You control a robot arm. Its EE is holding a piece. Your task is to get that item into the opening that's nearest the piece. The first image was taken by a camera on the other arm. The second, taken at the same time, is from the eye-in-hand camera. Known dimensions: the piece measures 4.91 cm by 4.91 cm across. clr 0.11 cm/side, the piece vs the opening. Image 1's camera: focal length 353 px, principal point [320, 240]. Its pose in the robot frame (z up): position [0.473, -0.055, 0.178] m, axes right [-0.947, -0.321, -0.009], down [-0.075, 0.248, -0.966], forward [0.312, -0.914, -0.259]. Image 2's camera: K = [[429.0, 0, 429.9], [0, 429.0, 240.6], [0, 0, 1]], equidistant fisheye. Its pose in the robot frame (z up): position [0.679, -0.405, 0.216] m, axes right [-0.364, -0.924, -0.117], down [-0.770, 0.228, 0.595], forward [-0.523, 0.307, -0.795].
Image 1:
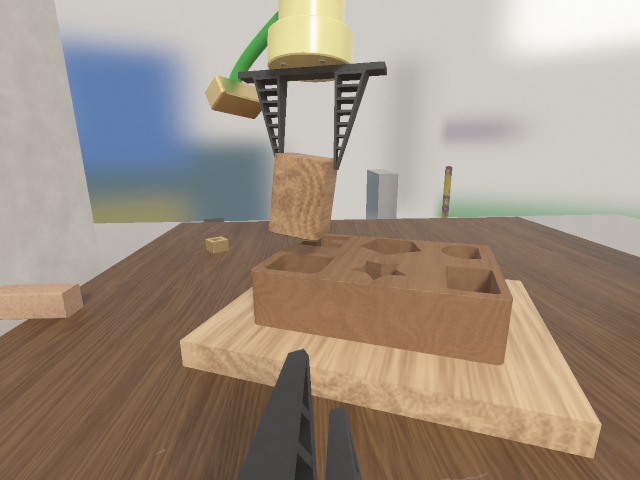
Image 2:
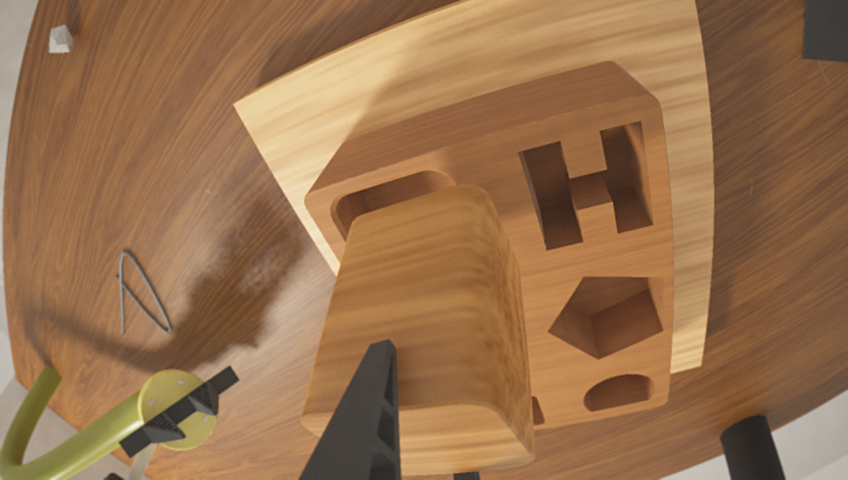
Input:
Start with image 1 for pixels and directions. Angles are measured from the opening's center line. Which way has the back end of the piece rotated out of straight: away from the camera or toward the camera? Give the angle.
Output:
Toward the camera, 3°
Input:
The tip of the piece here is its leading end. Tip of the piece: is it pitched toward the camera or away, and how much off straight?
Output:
Away, 3°
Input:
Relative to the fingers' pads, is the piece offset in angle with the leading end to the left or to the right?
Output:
Left
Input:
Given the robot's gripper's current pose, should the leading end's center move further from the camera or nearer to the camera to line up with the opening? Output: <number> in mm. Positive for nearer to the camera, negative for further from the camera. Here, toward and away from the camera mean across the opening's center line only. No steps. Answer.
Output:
20.0
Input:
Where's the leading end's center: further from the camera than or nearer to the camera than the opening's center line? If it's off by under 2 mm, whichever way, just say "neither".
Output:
Further
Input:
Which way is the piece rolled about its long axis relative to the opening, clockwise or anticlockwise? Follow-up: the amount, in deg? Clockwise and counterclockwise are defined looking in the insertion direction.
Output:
2 deg anticlockwise
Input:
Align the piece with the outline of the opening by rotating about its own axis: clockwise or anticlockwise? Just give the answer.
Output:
Clockwise
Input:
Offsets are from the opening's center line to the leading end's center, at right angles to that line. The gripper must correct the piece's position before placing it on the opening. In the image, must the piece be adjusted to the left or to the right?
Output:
To the left
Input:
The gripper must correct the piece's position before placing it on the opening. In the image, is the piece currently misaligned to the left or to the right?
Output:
To the right
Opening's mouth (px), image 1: [299, 261]
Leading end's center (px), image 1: [300, 230]
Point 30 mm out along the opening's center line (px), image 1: [298, 229]
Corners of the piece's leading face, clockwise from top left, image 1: [266, 231], [286, 221], [330, 229], [315, 241]
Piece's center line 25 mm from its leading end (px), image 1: [302, 205]
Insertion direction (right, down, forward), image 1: [0.01, 0.97, 0.26]
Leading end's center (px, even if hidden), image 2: [438, 250]
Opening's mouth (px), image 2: [407, 236]
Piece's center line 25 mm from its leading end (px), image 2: [434, 308]
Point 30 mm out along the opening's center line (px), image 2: [394, 285]
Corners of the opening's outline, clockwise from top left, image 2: [326, 202], [443, 166], [485, 269], [379, 291]
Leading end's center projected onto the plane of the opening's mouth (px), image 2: [444, 212]
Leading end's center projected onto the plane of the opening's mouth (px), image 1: [300, 254]
